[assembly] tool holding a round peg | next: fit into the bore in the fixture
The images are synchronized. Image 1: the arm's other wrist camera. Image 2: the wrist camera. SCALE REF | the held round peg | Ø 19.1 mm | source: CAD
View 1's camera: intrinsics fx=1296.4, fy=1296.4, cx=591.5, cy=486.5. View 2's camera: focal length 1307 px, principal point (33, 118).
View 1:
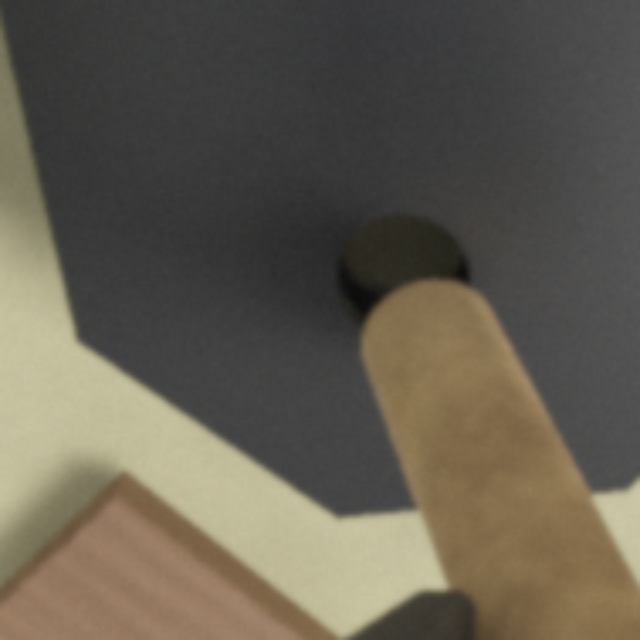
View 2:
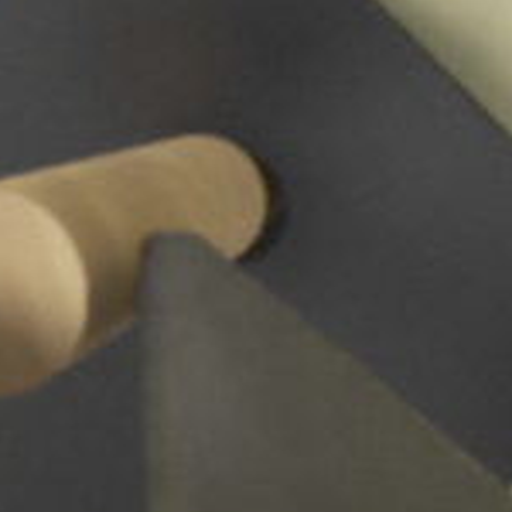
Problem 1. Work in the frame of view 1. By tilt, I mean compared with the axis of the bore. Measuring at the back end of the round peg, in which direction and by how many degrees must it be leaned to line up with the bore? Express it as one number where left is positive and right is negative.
+11°

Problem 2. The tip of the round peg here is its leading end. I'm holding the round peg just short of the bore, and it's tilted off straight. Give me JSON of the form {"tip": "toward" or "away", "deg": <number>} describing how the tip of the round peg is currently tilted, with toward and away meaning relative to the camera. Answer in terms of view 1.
{"tip": "toward", "deg": 9}

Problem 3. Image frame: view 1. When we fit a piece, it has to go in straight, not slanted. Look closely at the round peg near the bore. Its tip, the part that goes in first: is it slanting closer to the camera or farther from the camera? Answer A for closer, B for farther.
A

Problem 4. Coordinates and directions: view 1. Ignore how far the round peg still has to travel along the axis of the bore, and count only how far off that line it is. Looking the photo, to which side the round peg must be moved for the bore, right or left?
Left

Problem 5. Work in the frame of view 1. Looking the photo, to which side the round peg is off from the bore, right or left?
Right

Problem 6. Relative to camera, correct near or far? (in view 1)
Near
